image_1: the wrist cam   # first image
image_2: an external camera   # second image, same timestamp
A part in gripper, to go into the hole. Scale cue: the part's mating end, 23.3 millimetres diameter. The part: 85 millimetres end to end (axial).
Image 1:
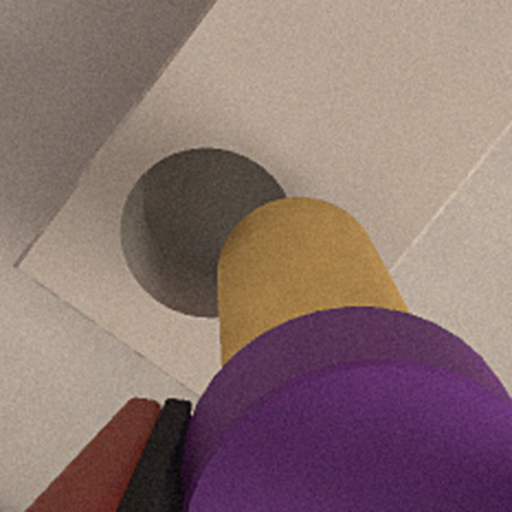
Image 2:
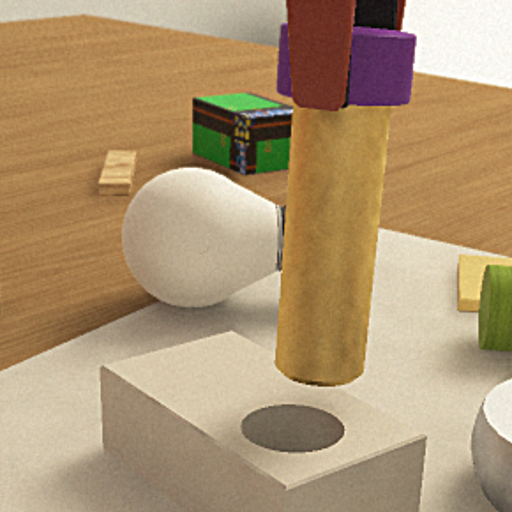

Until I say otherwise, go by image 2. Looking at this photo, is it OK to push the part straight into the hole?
Not yet. Tilt the part's tail end 5° toward the camera, pivoting on its tip. Move the part 6.0 mm left and 12.7 mm toward the camera. Then push it straight in.

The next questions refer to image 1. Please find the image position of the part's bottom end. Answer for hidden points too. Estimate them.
[297, 272]

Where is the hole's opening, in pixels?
[208, 234]

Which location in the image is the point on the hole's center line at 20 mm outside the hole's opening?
[195, 266]

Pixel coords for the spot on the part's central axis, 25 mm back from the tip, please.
[312, 324]

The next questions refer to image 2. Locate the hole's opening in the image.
[292, 427]

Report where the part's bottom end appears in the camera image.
[318, 373]

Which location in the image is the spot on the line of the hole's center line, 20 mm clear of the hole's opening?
[295, 355]

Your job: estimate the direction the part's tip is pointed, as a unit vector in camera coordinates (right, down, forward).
[-0.07, 0.92, 0.38]

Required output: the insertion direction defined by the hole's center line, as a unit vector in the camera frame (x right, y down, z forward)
[-0.04, 0.89, 0.46]

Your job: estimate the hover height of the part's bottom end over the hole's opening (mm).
9.7 mm

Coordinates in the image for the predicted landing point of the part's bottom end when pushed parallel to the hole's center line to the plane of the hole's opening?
[316, 406]

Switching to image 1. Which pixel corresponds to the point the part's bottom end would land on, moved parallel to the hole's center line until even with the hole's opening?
[298, 256]

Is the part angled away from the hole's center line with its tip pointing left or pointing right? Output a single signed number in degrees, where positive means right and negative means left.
-5
